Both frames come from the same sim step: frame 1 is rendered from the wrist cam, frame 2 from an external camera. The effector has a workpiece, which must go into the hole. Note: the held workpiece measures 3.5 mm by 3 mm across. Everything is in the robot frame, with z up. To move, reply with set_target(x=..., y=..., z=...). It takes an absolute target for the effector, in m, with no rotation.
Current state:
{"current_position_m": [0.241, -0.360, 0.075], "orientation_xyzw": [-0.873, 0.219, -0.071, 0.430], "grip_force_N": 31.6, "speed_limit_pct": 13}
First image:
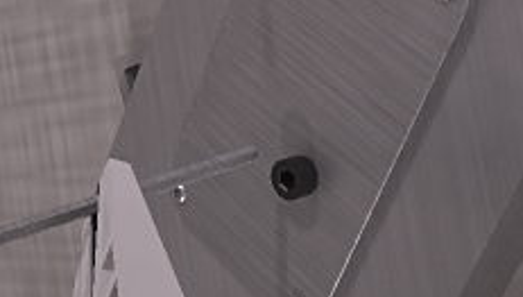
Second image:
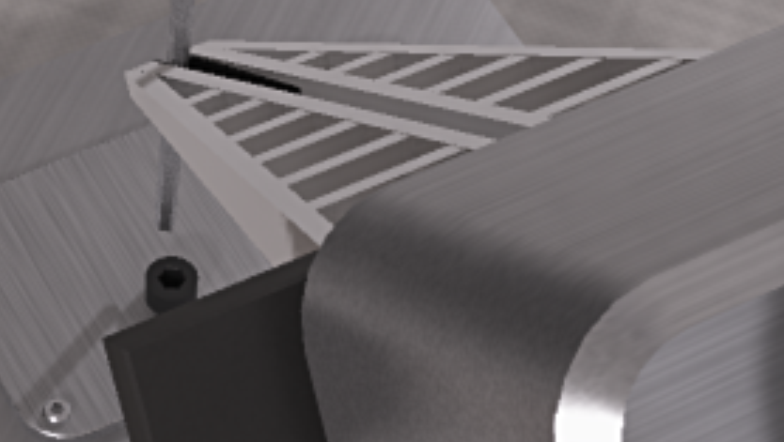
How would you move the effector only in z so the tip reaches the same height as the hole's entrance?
set_target(x=0.241, y=-0.360, z=0.071)
